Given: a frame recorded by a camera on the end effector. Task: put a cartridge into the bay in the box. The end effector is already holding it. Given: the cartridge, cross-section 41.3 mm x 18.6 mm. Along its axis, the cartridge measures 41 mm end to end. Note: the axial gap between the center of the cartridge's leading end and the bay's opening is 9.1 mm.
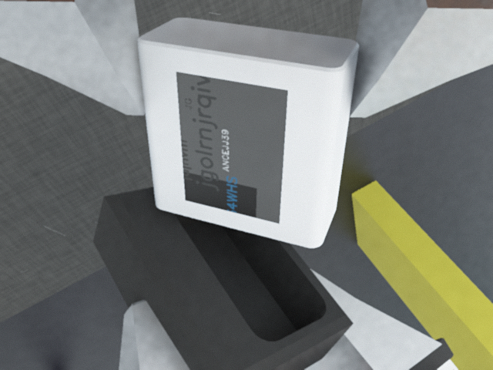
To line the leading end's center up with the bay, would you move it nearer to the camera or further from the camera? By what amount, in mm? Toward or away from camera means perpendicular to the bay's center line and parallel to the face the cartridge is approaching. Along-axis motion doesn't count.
nearer, 5 mm

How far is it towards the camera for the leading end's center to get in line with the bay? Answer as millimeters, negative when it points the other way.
5

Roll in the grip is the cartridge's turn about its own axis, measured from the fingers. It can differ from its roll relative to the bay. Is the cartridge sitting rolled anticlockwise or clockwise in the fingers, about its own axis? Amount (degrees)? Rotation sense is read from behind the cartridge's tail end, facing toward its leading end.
clockwise, 22°

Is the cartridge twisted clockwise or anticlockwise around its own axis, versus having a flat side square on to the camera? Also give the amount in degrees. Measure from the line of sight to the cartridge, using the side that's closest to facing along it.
clockwise, 21°

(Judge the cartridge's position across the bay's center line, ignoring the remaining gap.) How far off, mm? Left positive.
5 mm

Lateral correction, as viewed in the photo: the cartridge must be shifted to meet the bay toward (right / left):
Right

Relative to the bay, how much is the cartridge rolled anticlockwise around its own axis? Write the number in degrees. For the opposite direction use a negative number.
32

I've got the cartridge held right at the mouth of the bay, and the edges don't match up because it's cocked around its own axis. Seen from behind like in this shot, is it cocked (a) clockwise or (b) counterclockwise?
b

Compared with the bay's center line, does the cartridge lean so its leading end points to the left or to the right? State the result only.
right

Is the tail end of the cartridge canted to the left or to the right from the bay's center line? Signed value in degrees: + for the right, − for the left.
-20

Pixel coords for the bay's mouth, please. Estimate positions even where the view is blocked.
(245, 252)

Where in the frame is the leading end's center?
(245, 206)

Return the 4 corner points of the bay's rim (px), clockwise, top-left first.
(162, 197), (232, 182), (333, 311), (263, 348)

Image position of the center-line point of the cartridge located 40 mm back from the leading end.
(248, 44)

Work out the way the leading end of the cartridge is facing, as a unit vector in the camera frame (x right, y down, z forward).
[-0.02, 0.83, 0.55]

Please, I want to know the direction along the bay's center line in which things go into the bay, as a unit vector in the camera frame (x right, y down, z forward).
[-0.35, 0.72, 0.60]

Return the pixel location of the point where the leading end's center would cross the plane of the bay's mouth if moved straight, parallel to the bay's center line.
(233, 231)

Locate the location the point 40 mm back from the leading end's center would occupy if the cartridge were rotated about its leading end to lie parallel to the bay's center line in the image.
(316, 65)
